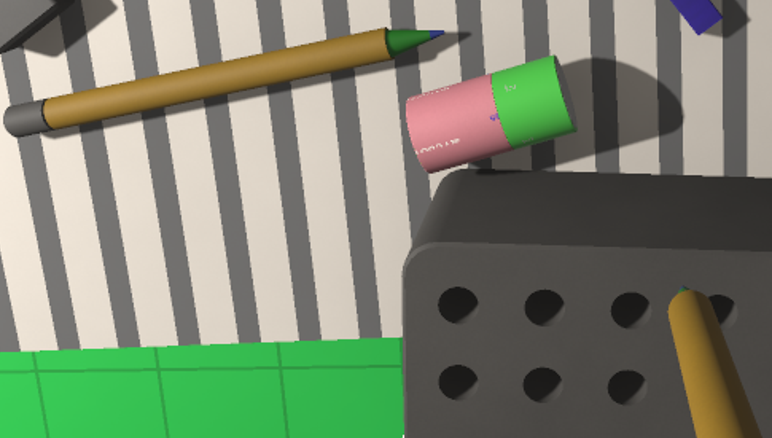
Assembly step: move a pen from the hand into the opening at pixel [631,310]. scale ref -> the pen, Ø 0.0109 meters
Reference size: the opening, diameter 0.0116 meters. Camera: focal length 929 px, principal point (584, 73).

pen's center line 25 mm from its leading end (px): (693, 321)
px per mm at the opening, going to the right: 3.5
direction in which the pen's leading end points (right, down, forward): [0.01, -0.09, 1.00]
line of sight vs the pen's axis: 19 deg
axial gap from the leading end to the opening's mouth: 17 mm
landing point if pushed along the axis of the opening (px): (677, 259)
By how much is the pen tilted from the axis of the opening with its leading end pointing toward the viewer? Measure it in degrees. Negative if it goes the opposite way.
-8
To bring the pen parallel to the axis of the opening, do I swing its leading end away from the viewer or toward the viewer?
toward
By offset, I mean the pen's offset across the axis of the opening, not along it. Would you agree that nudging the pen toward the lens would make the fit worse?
Yes
